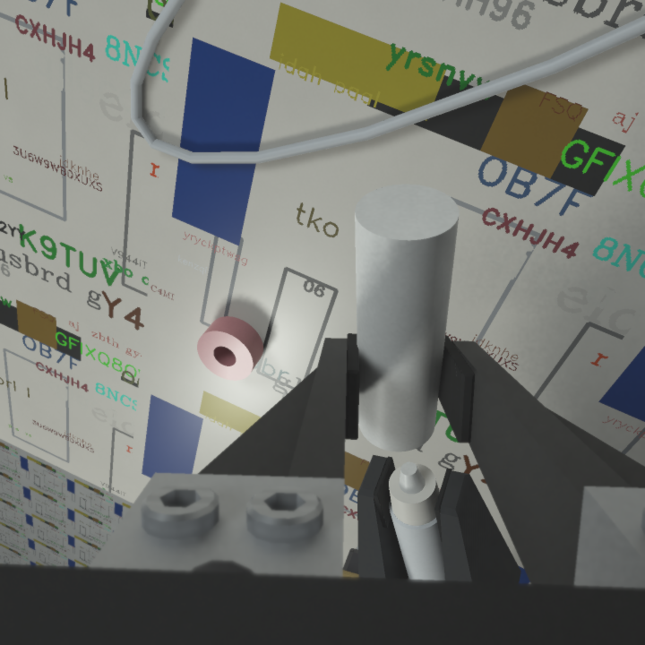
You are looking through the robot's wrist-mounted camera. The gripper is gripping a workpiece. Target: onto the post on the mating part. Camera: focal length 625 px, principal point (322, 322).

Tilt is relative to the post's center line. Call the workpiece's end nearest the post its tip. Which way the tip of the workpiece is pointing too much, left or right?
It points too much to the left.
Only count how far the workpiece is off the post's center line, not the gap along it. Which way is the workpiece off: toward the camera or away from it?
Toward the camera, 3.5 mm.
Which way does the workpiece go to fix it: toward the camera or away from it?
Away from the camera, 3.5 mm.
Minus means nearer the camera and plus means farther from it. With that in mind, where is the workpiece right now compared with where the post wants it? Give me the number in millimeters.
-3.5 mm
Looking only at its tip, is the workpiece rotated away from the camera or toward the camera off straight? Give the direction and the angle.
Away from the camera, 2.1°
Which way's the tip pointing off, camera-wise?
Away from the camera.
